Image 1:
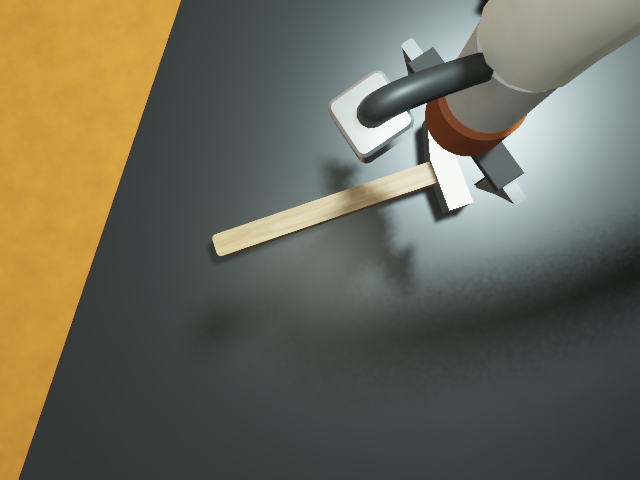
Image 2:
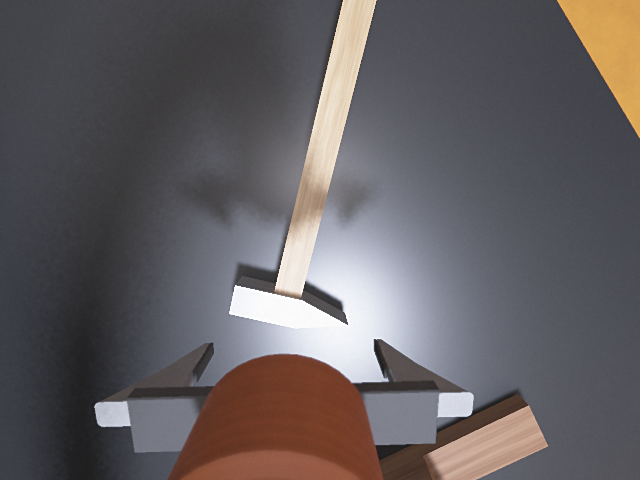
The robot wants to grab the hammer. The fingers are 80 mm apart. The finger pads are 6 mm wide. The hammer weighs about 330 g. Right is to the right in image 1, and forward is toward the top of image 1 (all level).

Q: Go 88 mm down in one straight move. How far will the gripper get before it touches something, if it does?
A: About 73 mm
